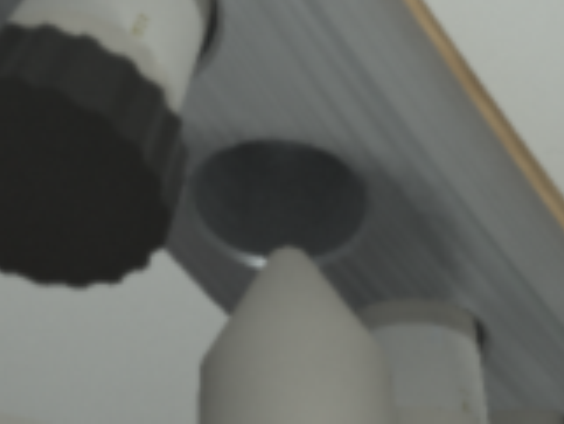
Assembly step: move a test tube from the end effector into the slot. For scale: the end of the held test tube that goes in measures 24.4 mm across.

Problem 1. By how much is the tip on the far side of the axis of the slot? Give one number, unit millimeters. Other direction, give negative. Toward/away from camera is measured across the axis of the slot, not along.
0.4
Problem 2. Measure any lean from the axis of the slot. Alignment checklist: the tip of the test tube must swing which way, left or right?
right
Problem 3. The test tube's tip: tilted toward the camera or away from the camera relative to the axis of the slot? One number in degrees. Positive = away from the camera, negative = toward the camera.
-3.4
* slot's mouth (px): x=278, y=208
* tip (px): x=287, y=260
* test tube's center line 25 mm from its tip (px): x=296, y=391
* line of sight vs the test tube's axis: 48.7°
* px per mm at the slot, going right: 6.4
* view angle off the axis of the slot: 41.7°
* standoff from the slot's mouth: 11.7 mm
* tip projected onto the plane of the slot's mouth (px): x=293, y=212
